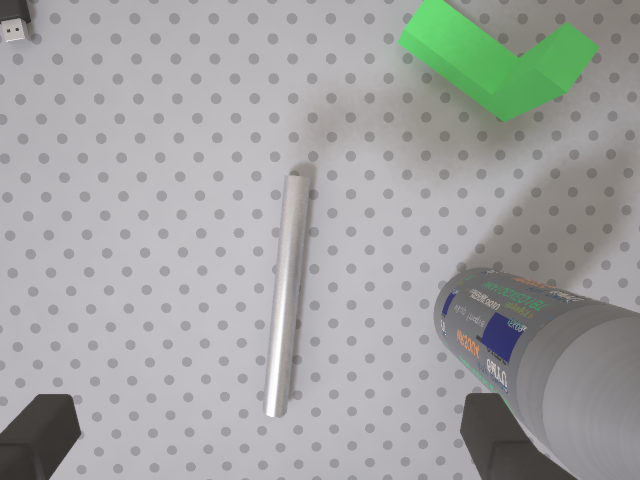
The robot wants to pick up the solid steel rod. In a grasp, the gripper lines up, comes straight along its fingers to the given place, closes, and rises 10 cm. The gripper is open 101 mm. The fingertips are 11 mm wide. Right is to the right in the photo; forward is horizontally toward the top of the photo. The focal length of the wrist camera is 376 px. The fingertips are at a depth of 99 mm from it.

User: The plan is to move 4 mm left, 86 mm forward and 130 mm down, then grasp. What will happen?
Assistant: The fingers miss it, and close on air.

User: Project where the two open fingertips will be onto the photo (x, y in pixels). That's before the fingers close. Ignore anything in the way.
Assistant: (201, 155) and (372, 157)
